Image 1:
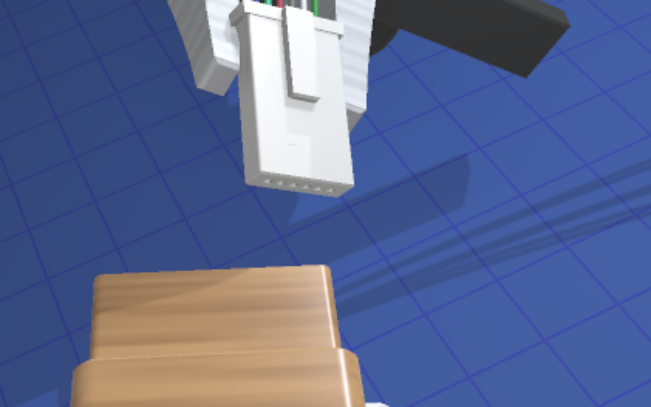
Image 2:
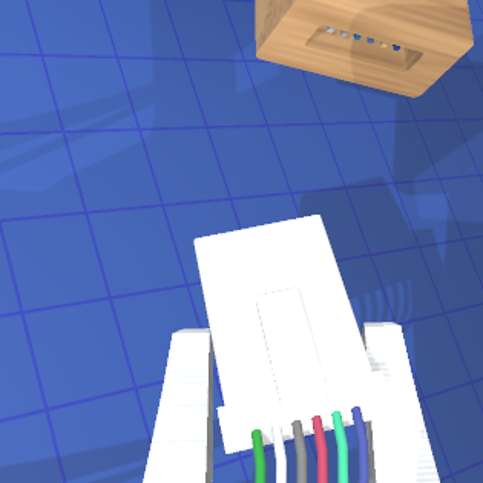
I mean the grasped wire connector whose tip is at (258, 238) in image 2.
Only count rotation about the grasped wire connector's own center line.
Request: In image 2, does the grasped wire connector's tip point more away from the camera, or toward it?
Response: Away

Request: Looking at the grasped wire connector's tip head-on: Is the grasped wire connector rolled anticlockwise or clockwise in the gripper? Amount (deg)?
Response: Clockwise, 3°

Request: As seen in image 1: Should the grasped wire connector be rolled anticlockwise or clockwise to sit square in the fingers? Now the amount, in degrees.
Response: Anticlockwise, 3°
